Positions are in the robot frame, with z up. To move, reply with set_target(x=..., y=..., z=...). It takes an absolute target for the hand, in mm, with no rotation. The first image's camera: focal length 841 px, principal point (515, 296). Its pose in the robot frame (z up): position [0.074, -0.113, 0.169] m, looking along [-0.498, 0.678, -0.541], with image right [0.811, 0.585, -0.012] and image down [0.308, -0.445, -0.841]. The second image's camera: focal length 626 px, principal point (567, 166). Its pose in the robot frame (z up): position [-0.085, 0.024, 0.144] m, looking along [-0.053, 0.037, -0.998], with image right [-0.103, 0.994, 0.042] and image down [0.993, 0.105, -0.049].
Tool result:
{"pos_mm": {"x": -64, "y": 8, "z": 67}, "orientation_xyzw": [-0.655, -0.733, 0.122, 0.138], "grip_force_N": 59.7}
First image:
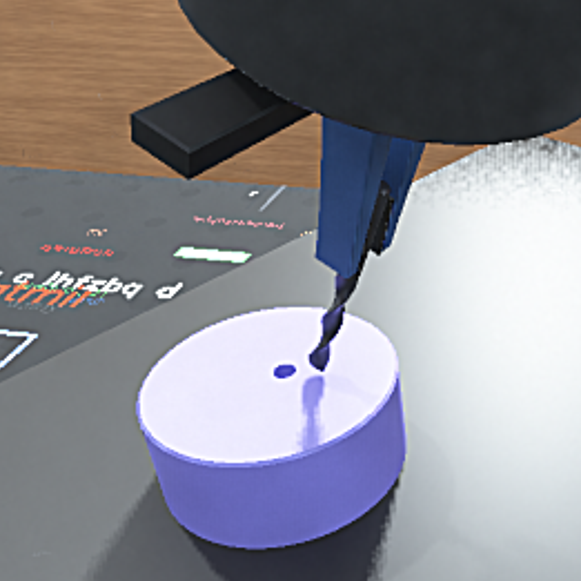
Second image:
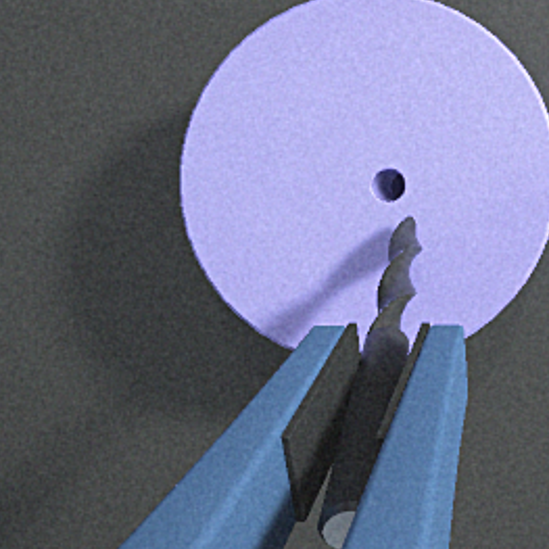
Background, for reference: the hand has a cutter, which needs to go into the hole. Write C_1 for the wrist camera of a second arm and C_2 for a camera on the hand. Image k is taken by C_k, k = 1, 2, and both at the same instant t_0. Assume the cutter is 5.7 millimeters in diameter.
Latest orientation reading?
[-0.655, -0.733, 0.122, 0.138]
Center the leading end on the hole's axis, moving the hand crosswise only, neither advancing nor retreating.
set_target(x=-71, y=3, z=67)
